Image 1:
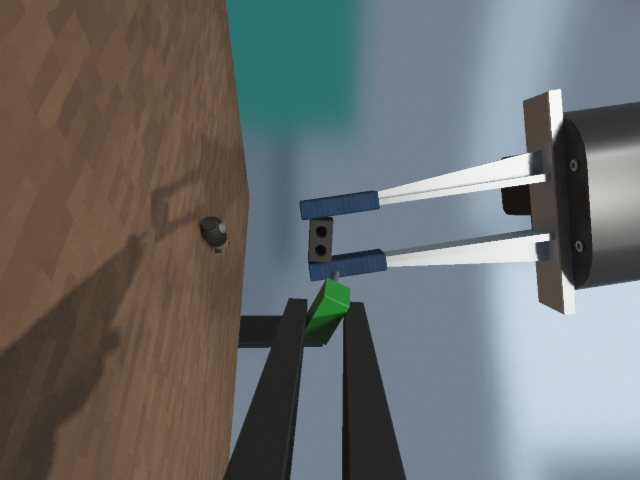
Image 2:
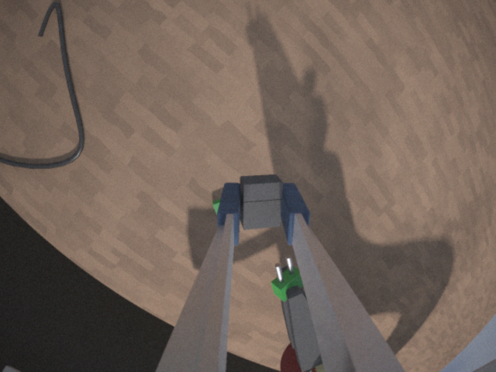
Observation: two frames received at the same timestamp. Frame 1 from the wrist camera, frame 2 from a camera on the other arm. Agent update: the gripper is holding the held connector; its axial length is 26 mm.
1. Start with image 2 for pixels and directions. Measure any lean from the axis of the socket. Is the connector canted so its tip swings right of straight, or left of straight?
Left
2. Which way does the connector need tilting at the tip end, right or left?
Right
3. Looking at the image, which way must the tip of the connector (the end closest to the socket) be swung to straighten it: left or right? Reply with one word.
right
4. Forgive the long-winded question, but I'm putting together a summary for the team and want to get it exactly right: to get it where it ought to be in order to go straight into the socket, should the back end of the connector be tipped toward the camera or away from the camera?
Toward
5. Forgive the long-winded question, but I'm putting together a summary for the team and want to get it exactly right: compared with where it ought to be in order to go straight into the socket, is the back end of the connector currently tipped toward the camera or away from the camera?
Away
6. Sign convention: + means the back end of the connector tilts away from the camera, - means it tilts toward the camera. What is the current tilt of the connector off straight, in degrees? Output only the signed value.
+8.4
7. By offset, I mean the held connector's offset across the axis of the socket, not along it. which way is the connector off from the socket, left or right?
right
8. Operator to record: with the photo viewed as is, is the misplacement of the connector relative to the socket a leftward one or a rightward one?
Rightward
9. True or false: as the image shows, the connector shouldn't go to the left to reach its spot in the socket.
False
